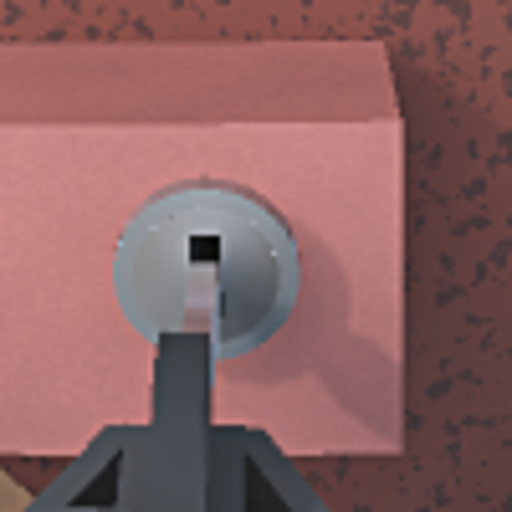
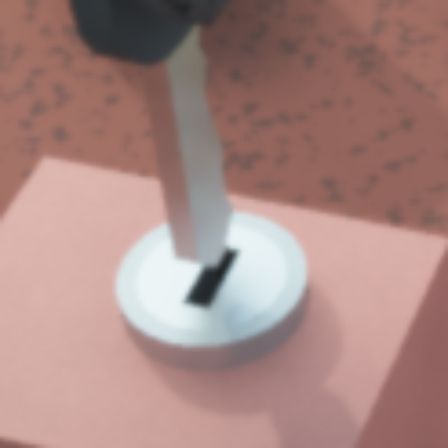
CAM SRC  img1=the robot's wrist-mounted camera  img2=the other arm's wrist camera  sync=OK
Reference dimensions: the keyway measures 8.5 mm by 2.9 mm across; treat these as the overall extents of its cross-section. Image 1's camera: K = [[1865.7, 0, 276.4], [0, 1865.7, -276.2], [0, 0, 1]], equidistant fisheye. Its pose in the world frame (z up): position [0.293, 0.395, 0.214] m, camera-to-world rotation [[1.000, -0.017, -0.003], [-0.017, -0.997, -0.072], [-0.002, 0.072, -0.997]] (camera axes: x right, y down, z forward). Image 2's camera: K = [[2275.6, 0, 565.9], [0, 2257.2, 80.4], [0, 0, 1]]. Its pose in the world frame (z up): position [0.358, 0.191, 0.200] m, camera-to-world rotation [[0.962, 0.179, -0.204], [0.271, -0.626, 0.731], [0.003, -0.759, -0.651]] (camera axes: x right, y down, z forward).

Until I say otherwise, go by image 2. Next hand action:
It's lined up and straight, so guide it straight in.
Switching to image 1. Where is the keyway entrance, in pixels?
(205, 276)
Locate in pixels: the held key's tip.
(204, 289)
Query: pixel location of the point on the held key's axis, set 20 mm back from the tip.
(195, 378)
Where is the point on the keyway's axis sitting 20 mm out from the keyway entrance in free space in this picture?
(197, 358)
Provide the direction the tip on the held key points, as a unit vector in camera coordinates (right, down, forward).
[0.00, -0.09, 1.00]
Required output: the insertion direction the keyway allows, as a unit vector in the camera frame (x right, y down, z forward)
[0.00, -0.07, 1.00]
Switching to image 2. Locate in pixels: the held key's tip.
(208, 254)
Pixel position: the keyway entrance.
(211, 276)
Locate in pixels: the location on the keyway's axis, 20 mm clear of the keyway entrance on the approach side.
(190, 121)
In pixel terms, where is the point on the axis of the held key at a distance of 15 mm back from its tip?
(190, 140)
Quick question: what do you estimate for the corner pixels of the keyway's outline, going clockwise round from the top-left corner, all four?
(214, 243), (242, 249), (209, 310), (180, 304)
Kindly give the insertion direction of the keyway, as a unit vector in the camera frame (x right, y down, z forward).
[0.00, 0.76, 0.65]
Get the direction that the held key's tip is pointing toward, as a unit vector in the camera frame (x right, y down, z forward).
[0.00, 0.75, 0.67]
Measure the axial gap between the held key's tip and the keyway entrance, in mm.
3.1
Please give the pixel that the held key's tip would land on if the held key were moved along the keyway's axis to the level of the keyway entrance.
(211, 277)
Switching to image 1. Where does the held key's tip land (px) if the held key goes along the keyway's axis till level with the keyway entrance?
(205, 277)
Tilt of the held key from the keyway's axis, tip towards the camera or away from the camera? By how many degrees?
1 deg towards
